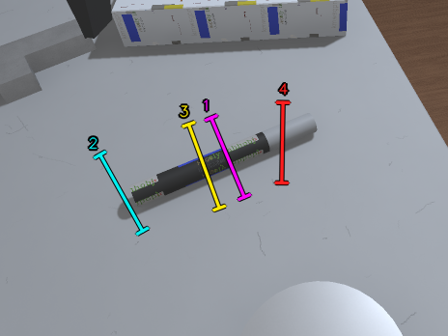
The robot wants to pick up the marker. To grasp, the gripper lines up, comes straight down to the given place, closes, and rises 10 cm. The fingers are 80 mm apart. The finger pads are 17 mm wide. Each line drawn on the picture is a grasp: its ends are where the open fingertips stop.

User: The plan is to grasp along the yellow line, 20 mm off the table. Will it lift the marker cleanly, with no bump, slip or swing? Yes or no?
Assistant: No
